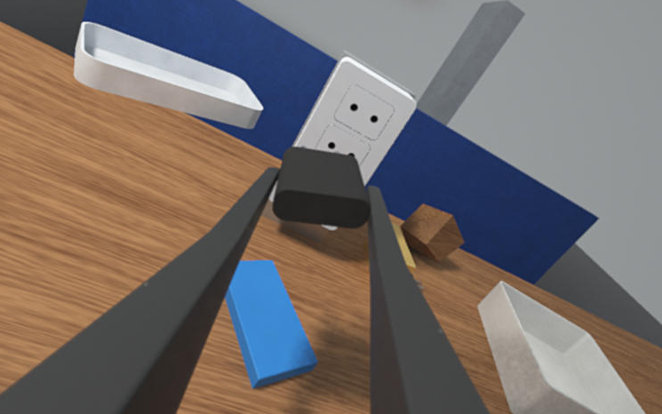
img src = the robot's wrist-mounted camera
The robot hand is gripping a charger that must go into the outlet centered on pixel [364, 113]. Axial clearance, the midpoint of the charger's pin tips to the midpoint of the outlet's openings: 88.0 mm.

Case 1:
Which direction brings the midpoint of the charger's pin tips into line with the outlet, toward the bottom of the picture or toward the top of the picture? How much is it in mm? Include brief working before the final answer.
Leading end at (320, 151), outlet at (364, 113)
Gap along the axis ≈ 88.0 mm
Pushed straight in, it lands at (329, 115)
Its miss has a component of 1.7 px toward the bottom of the picture
Scale that way ≈ 1.22 px/mm
Offset = 1.7 / 1.22 = 1.4 mm
Answer: up, 1.4 mm

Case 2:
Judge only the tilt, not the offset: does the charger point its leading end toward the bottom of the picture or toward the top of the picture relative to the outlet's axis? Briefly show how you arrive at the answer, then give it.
Leading end at (320, 151)
50 mm back along its center line: (321, 194)
If it were straight, that would be at (310, 190)
The difference has a component of 4.5 px toward the bottom of the picture
At about 2.06 px/mm, that's 4.5 / 2.06 = 2.2 mm
Its tail end leans asin(2.2 / 50) = 3° that way, so its leading end points toward the top of the picture
Answer: up

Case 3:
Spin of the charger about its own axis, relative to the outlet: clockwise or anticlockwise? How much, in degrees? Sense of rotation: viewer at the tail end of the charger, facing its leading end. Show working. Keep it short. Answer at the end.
Across its leading end, its midline runs from (300, 148) to (340, 154)
Matched to the outlet, that would run from (302, 142) to (338, 160)
So it's rolled about 18° anticlockwise
Answer: anticlockwise, 18°

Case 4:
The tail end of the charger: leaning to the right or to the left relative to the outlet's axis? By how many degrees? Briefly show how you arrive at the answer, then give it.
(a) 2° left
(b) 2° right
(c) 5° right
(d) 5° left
Leading end at (320, 151)
50 mm back along its center line: (321, 194)
If it were straight, that would be at (310, 190)
The difference has a component of 10.8 px to the right
At about 2.3 px/mm, that's 10.8 / 2.3 = 4.7 mm
Its tail end leans asin(4.7 / 50) = 5° that way, so its leading end points to the left
Answer: c
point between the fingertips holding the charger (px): (324, 180)
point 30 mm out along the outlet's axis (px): (365, 122)
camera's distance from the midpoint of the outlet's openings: 27.7 cm
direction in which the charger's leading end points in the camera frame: [-0.10, -0.43, 0.90]
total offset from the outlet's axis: 27.9 mm
